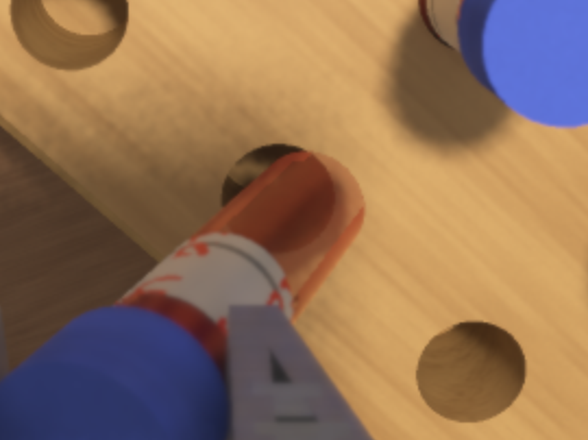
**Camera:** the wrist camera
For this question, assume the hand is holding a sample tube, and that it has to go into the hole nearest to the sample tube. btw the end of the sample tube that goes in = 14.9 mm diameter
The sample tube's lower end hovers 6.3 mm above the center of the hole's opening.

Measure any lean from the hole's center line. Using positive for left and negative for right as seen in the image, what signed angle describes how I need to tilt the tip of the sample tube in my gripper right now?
19°
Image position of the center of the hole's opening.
(278, 199)
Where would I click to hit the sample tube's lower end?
(311, 203)
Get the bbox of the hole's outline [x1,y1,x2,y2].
[221, 143, 334, 253]
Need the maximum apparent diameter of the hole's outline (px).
114 px
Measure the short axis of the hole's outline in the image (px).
109 px
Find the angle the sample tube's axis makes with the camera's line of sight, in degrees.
22°
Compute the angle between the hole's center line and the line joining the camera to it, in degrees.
16°
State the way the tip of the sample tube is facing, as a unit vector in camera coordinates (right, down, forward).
[0.34, -0.26, 0.90]
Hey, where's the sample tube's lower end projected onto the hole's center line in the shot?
(281, 212)
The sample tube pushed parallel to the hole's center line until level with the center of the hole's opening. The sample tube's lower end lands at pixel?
(307, 190)
